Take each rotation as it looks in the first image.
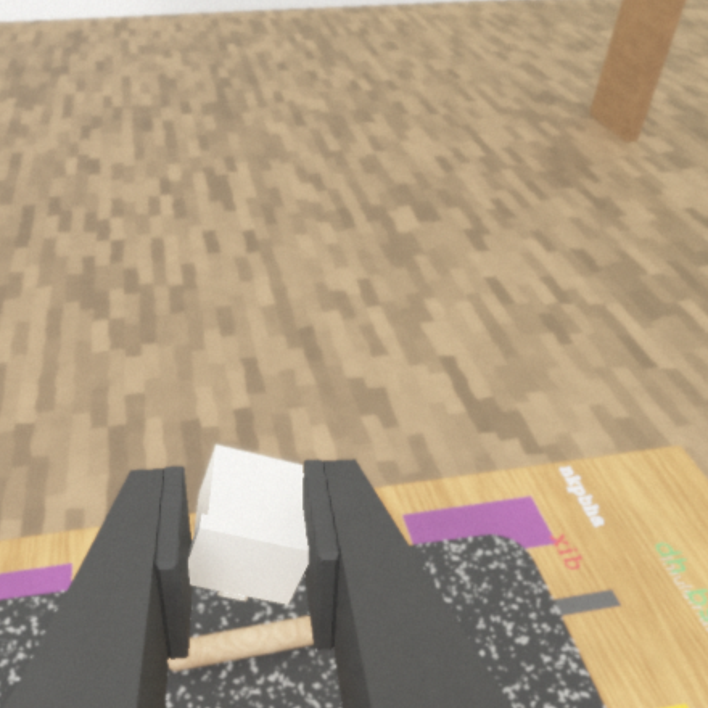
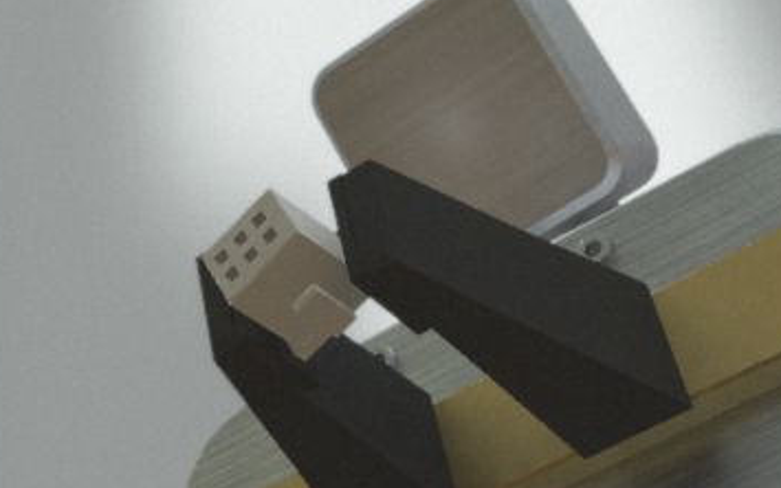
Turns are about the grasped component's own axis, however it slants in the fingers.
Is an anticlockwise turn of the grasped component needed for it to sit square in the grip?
yes

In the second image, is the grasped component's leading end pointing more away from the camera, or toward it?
toward

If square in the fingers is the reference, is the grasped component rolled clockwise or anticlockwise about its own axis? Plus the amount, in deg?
clockwise, 18 degrees
